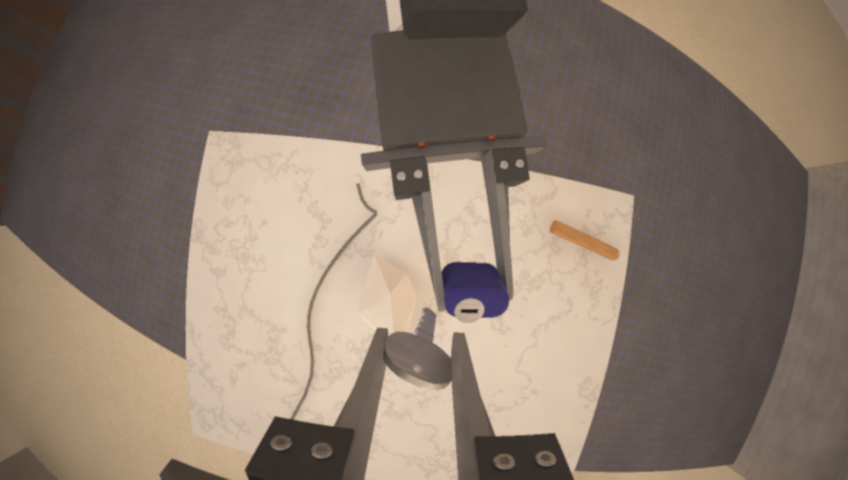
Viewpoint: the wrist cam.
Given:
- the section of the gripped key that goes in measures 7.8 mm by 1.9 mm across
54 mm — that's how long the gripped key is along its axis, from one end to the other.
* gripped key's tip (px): [428, 310]
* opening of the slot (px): [469, 311]
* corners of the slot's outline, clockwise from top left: [460, 308], [478, 309], [477, 313], [460, 313]
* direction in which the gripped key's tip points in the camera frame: [0.09, -0.22, 0.97]
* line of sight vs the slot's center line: 35 degrees
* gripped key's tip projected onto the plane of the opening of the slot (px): [427, 305]
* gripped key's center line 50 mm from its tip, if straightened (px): [434, 393]
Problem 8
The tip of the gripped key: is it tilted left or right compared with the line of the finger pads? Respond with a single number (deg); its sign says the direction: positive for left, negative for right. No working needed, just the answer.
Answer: -4
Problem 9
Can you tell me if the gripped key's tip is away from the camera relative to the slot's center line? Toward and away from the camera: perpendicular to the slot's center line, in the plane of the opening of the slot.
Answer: no
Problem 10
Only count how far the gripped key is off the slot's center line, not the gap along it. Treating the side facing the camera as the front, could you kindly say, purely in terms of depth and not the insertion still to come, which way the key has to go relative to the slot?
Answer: Toward the back
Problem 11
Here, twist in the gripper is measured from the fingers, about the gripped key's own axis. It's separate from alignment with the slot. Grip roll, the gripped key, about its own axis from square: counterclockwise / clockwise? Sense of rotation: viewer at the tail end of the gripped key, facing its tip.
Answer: clockwise
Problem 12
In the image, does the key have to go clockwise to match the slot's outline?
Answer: No.
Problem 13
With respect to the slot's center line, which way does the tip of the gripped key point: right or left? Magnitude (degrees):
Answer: right, 5 degrees
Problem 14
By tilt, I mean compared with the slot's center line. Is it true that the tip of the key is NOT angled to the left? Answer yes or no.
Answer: yes
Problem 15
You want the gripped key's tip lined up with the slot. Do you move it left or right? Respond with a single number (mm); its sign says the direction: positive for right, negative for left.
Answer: 18.4
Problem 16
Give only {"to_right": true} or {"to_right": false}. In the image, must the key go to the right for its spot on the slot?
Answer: {"to_right": true}
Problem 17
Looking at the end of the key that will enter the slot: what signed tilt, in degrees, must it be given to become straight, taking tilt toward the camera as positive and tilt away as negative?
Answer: 10°
